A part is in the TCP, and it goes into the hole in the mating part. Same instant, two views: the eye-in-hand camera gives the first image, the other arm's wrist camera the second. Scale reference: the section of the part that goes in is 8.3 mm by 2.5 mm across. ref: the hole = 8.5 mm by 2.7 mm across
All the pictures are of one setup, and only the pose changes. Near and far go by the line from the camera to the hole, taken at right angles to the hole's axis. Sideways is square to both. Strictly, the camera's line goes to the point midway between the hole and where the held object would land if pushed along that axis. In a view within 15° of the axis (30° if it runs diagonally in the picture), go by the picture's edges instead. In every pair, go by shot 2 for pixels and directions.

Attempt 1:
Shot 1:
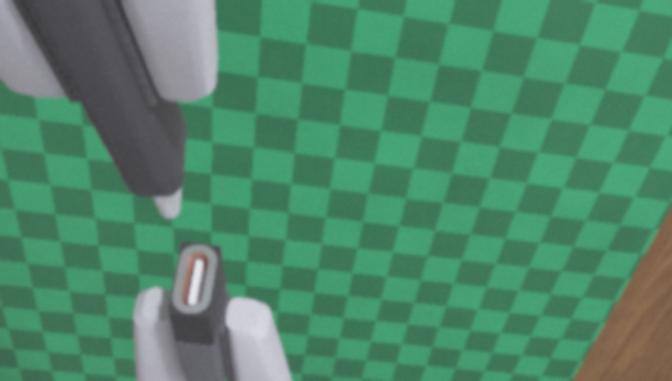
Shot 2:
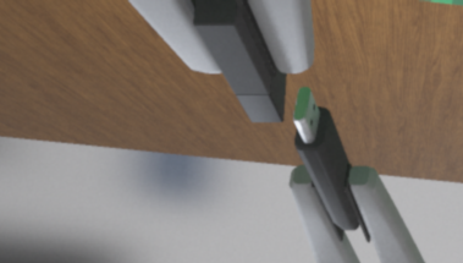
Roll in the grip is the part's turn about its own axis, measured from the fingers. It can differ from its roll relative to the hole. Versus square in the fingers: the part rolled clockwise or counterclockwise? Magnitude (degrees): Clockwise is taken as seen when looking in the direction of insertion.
0°
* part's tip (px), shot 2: (301,103)
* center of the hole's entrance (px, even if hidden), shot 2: (269,91)

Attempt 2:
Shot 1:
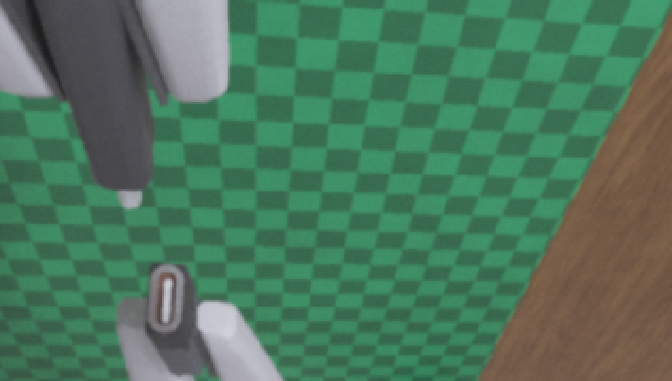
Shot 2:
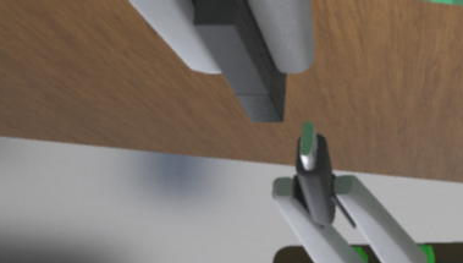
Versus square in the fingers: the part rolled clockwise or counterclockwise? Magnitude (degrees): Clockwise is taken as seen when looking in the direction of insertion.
counterclockwise, 2°
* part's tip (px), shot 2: (306,138)
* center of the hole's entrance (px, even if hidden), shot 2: (269,91)
